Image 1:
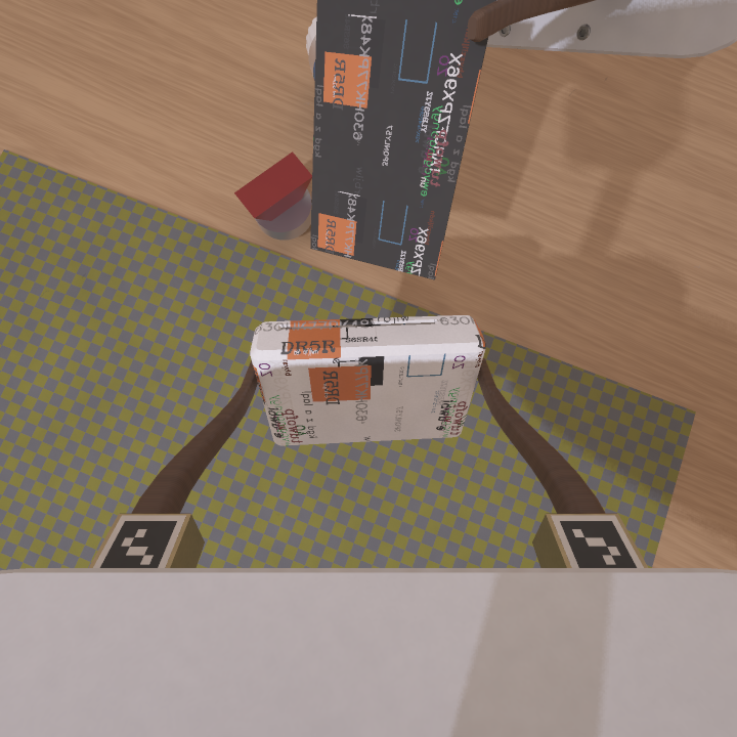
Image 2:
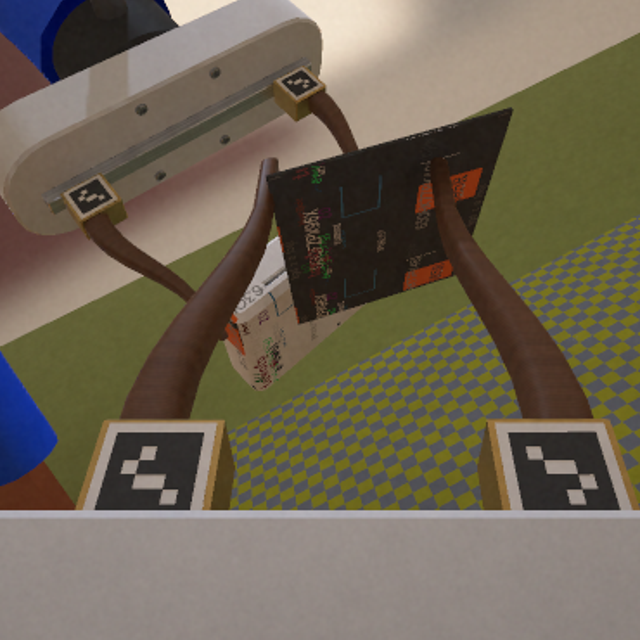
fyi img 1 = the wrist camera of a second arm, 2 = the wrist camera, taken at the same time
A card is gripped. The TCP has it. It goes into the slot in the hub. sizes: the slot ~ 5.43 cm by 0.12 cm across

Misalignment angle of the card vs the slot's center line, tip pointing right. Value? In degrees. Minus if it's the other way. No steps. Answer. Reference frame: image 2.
-1

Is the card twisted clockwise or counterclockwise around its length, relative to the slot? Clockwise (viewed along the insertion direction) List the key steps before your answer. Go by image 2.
Across its tip, its midline runs from x=302, y=322 to x=455, y=274
Matched to the slot, that would run from x=321, y=353 to x=434, y=246
So it's rolled about 26° clockwise
=> clockwise

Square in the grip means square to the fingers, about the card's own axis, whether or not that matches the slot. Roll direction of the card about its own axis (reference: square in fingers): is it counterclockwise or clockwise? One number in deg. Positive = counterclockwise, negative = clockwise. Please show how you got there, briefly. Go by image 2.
Across its tip, its midline runs from x=302, y=322 to x=455, y=274
Square in the fingers, that would run from x=299, y=298 to x=461, y=297
So it's rolled about 18° counterclockwise
=> 18

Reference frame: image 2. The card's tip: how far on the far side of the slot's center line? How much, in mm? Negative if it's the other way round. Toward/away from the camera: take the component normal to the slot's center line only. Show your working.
Image 2: tip at x=380, y=298, slot at x=325, y=237
Image 1: tip at x=370, y=263, slot at x=358, y=324
Let g be the gap along the axis, d the offset away from image 2's camera, and s the offset to the right in image 2
s ≈ 17.0 mm
In image 2 it looks -20.8 mm out along the axis: 0.62 g + 0.78 d - 0.05 s = -20.8
In image 1 it looks 24.3 mm out along the axis: 0.78 g - 0.49 d + 0.39 s = 24.3
Solving: g = 4.4 mm, d = -29.1 mm
=> -29.1

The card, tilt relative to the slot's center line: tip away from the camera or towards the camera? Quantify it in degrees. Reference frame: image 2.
away, 11 degrees

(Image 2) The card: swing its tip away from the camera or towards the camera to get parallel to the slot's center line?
towards
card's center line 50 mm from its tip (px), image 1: x=387, y=117
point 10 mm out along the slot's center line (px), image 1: x=358, y=300
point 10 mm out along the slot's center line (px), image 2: x=323, y=219
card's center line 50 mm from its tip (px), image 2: x=386, y=223
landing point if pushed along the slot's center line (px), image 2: x=380, y=305
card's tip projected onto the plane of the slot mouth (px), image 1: x=370, y=273
